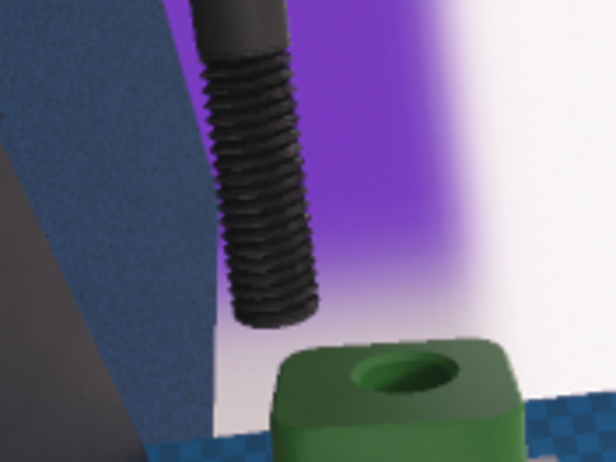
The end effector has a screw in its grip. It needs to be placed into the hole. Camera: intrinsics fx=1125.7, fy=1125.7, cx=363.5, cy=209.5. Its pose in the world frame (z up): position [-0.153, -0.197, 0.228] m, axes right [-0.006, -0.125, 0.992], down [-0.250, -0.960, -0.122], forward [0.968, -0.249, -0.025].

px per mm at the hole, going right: 7.3
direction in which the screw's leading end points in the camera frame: [0.09, 0.95, 0.31]
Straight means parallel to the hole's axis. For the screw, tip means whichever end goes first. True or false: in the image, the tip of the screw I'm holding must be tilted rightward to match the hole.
False
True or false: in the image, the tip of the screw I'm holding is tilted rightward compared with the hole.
True
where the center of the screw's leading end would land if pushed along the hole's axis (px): (283, 383)
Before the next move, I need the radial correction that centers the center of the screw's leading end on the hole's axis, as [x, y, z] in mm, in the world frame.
[1.6, -1.0, 16.6]
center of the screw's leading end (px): (276, 311)
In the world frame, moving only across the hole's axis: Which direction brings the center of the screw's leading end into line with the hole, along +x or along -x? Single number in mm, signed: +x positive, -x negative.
1.6
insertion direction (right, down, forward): [0.07, 0.97, 0.25]
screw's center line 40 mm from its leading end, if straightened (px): (249, 8)
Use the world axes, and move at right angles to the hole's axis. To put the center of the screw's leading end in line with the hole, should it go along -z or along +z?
+z
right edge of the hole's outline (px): (451, 367)
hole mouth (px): (405, 371)
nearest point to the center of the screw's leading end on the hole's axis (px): (400, 299)
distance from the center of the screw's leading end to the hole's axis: 16.7 mm
